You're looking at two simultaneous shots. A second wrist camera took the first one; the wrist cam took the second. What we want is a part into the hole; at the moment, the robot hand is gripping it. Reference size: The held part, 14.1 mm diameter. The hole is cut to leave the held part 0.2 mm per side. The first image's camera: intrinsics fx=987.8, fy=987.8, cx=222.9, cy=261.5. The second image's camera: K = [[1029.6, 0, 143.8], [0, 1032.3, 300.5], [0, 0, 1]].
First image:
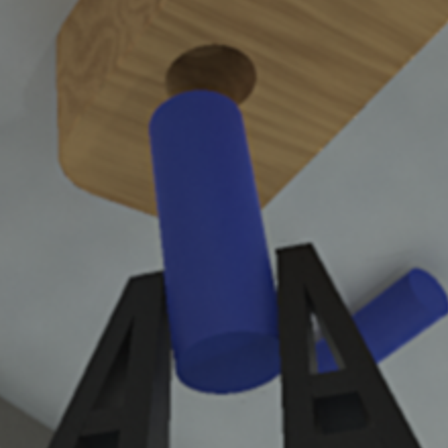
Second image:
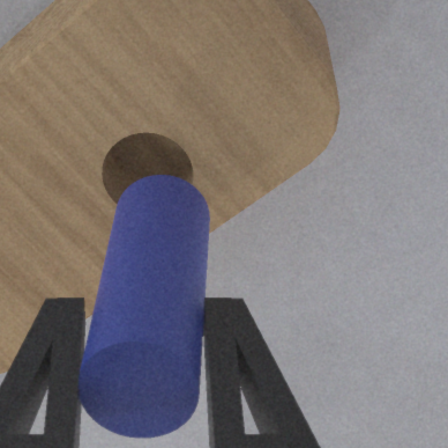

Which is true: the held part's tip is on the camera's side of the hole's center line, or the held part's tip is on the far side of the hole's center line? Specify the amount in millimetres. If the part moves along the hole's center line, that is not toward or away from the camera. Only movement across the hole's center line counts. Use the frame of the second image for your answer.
1.2 mm to the far side
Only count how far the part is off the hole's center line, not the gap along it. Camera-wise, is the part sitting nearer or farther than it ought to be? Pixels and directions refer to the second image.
farther
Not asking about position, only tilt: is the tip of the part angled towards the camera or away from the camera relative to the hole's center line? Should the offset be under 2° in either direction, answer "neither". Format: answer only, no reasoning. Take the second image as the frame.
neither
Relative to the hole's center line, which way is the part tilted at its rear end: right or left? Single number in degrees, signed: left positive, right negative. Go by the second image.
0
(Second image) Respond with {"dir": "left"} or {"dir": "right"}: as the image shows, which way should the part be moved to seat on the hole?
{"dir": "left"}
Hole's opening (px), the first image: (210, 81)
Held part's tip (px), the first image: (196, 126)
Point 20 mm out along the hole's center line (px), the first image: (226, 174)
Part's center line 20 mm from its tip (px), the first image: (211, 229)
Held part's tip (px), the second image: (162, 217)
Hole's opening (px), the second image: (147, 175)
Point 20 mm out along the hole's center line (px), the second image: (136, 238)
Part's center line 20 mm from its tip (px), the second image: (152, 289)
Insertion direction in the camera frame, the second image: [0.08, -0.54, 0.83]
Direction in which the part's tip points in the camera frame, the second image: [0.08, -0.54, 0.83]
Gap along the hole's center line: 10.6 mm
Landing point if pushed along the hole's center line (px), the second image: (167, 185)
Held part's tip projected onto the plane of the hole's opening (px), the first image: (188, 79)
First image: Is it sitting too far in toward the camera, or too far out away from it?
Too far in toward the camera
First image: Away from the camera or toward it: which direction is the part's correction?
Away from the camera.
